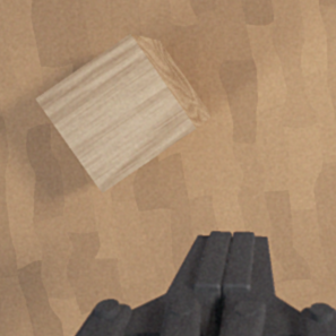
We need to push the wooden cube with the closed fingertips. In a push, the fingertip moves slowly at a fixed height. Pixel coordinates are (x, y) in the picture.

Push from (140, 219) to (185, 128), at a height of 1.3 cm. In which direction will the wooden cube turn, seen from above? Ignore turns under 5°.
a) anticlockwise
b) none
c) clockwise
a
